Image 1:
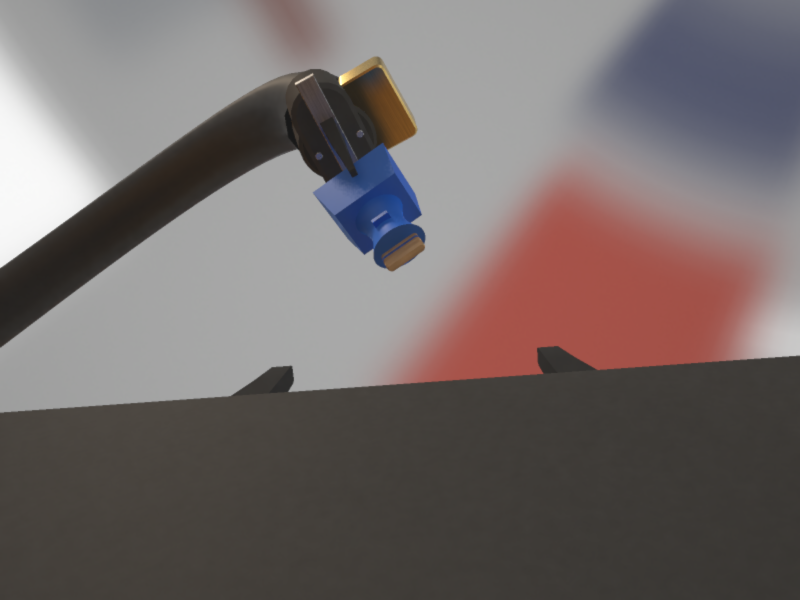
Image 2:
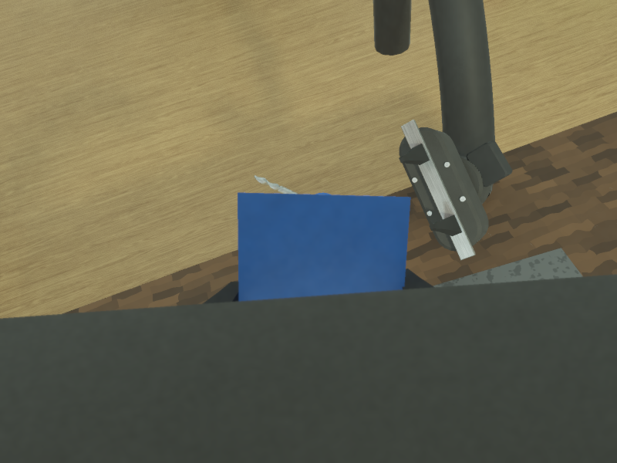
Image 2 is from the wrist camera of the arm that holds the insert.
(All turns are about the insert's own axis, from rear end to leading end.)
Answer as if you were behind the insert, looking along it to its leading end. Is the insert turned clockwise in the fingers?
yes

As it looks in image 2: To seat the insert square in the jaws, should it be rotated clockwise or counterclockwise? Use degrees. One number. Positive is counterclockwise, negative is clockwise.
+6
